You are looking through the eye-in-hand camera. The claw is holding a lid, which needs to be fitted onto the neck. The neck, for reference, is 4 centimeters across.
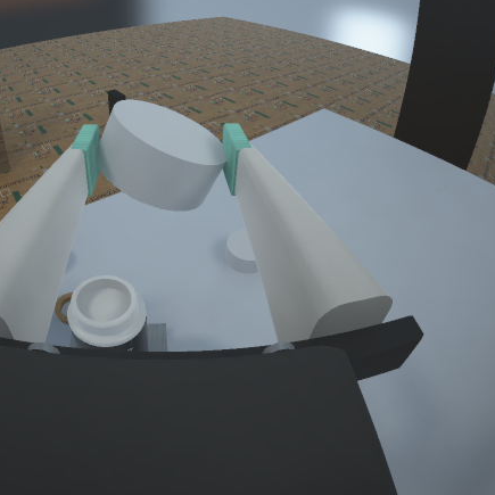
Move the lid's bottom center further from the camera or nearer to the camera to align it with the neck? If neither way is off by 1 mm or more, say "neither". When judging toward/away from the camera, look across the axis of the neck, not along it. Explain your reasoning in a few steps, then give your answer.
Bottom at [151, 173], neck at [103, 299]
Gap along the axis ≈ 98.6 mm
Pushed straight on, it lands at [155, 316]
Its miss has a component of 22.5 px nearer to the camera
Scale that way ≈ 1.37 px/mm
Offset = 22.5 / 1.37 = 16.4 mm
So: further
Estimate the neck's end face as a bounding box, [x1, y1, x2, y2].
[71, 275, 135, 325]
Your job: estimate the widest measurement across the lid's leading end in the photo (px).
119
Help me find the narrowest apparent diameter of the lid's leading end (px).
54
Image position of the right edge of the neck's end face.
[136, 296]
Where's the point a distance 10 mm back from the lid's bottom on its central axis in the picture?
[161, 151]
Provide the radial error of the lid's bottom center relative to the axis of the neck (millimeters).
32.6
